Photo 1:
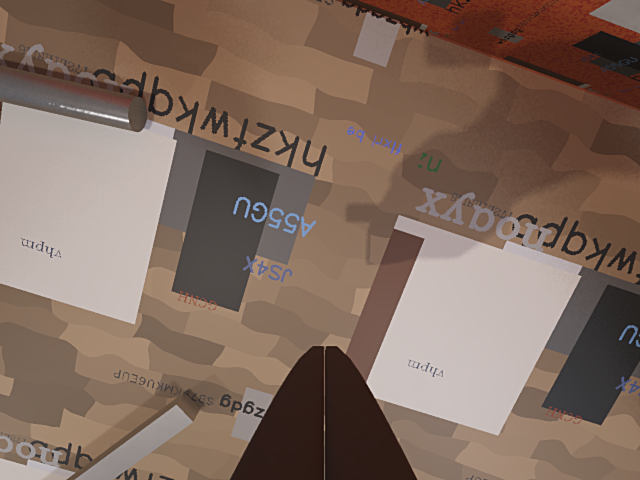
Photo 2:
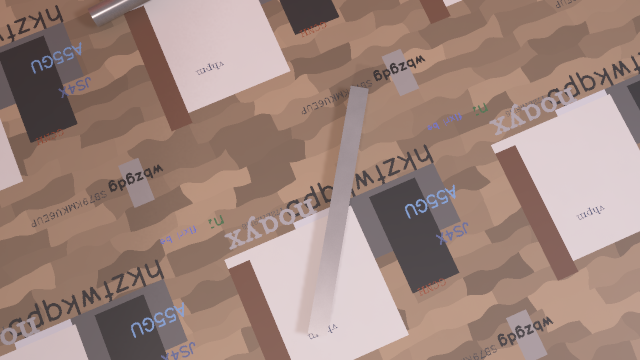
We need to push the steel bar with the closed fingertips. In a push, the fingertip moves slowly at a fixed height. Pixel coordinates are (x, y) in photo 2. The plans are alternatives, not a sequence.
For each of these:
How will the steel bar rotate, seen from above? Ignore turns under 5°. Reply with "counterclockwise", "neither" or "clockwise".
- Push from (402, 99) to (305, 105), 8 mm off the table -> counterclockwise
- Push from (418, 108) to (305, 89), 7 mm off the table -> counterclockwise
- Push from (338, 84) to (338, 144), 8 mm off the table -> neither
